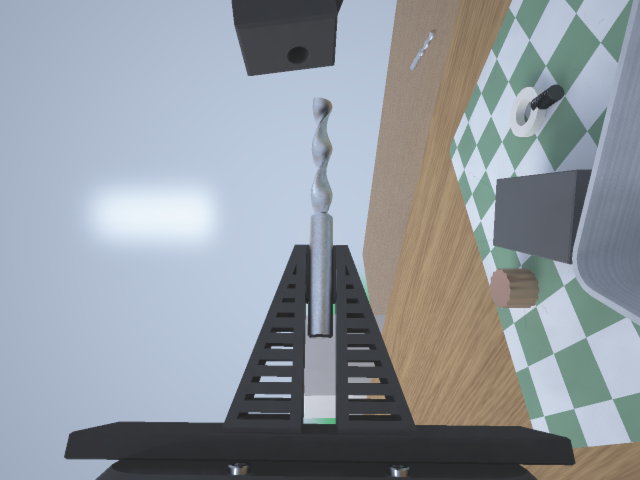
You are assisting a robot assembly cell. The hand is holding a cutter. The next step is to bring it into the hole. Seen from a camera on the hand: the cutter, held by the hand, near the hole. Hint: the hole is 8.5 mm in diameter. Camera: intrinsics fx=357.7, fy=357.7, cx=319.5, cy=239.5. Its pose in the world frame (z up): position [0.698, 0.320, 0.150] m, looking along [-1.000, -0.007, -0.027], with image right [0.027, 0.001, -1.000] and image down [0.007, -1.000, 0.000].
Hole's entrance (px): [298, 55]
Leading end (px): [322, 101]
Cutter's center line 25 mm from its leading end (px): [322, 156]
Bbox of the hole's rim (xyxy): [287, 47, 309, 63]
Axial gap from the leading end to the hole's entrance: 19.5 mm
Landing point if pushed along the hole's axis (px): [314, 59]
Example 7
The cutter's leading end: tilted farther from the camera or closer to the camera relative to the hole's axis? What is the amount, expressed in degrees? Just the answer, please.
7° farther
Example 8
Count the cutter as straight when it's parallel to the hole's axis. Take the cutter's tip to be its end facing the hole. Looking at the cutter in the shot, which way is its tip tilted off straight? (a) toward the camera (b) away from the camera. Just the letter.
b
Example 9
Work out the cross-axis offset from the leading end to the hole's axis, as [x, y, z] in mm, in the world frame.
[3.2, -0.1, 6.5]
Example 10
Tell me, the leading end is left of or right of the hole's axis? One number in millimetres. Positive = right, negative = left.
6.1
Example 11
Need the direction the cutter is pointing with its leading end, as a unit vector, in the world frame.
[-0.37, 0.93, -0.02]
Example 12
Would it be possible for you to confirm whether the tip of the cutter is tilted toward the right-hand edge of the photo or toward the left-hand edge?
It is tilted toward the right-hand edge.
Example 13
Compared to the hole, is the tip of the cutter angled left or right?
Right.
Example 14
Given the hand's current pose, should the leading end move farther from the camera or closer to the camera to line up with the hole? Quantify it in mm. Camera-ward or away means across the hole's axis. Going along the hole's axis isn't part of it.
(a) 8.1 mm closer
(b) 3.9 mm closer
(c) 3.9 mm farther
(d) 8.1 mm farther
b
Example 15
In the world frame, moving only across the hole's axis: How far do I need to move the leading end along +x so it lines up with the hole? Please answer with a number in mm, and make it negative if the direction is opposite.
3.2
